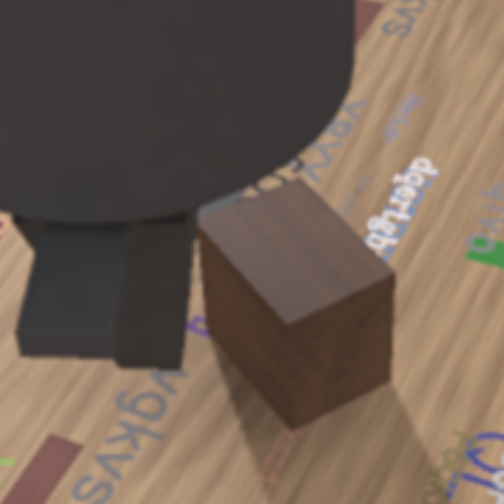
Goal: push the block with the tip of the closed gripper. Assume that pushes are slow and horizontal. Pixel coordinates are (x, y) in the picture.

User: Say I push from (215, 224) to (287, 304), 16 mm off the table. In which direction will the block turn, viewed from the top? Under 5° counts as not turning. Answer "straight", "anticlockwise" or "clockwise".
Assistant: straight
